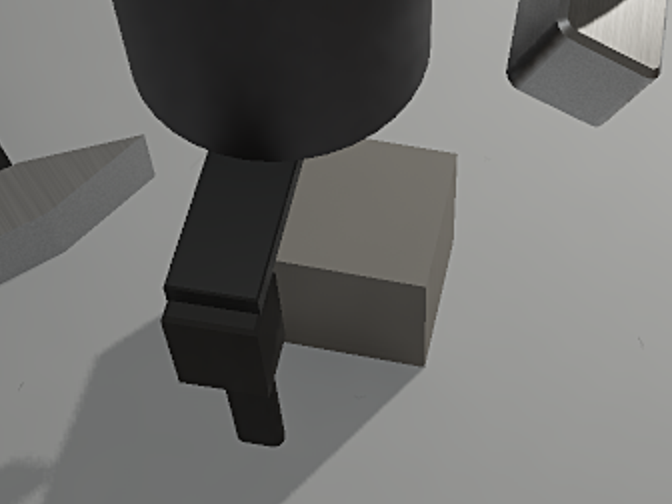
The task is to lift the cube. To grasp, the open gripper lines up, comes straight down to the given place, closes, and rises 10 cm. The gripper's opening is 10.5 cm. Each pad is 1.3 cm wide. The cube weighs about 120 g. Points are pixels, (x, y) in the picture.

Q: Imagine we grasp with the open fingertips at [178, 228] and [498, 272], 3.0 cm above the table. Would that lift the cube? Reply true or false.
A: true
